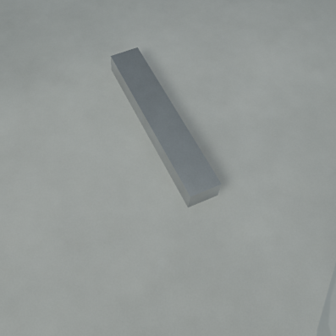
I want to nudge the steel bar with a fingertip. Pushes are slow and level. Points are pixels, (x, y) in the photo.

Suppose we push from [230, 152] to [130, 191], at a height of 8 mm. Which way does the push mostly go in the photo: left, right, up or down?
left

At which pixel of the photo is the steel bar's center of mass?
[160, 121]

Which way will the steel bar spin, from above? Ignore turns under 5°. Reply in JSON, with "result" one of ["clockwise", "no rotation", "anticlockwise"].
{"result": "clockwise"}
